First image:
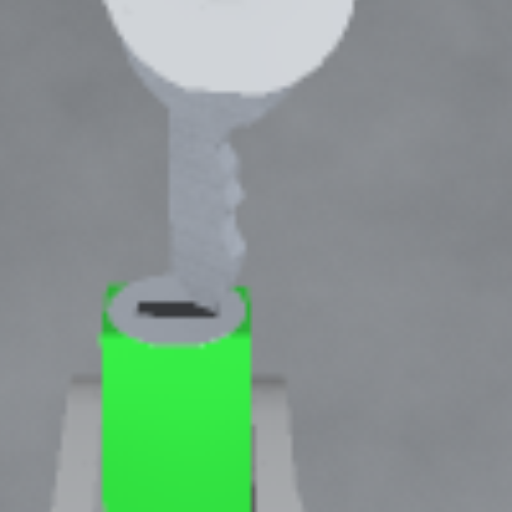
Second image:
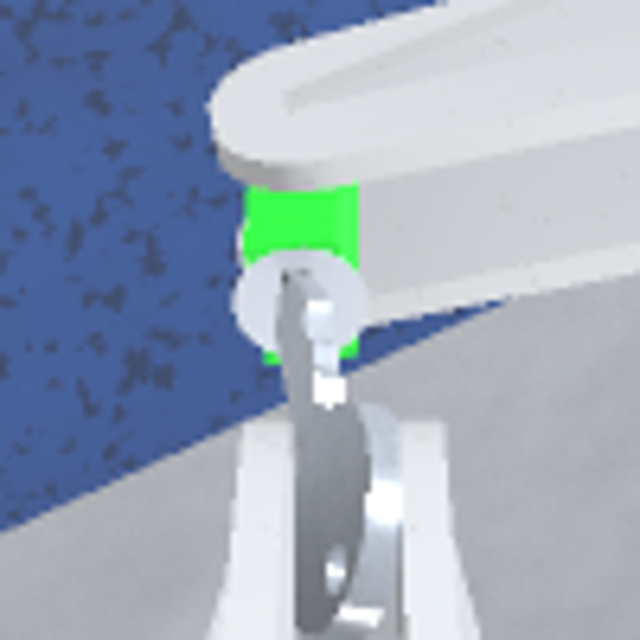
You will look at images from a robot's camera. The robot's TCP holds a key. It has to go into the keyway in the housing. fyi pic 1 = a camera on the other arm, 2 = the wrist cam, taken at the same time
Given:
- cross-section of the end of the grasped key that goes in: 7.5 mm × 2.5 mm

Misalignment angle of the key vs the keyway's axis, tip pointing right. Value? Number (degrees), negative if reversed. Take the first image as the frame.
0

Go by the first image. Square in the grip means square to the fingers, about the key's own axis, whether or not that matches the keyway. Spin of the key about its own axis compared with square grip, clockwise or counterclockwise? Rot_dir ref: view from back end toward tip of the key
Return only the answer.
clockwise

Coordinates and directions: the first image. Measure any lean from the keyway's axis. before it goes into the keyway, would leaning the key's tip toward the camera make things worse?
no

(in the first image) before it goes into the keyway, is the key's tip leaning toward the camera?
no

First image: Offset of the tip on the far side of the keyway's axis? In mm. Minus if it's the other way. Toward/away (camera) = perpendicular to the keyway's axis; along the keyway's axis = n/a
-0.1

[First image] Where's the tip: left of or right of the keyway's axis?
right

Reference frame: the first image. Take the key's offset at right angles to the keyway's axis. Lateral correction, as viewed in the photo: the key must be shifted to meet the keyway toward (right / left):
Left

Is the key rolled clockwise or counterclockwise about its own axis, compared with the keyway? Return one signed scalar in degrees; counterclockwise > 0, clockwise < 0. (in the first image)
-31
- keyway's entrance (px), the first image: x=177, y=309
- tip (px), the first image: x=210, y=300
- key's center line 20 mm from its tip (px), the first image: x=209, y=122
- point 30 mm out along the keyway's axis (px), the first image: x=174, y=16
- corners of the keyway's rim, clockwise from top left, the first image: x=137, y=301, x=216, y=302, x=217, y=317, x=136, y=316
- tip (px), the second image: x=296, y=283
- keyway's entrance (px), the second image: x=301, y=303
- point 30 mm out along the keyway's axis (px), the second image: x=291, y=549
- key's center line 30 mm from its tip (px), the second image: x=345, y=519
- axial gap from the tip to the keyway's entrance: 1.0 mm
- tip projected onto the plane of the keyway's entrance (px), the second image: x=296, y=276
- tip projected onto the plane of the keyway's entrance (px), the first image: x=210, y=309

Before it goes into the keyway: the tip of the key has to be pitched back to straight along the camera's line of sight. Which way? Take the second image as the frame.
Toward the lens
